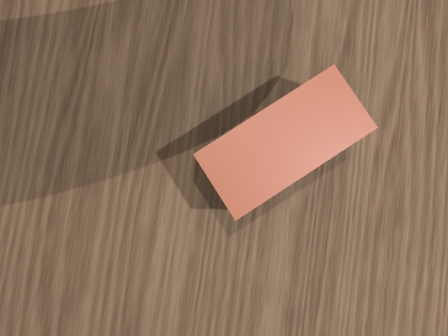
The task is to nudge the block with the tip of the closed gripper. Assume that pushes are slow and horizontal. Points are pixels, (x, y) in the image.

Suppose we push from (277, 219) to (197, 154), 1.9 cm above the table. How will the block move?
It slides, and turns clockwise by about 50° (seen from above).

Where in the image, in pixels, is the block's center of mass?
(276, 144)
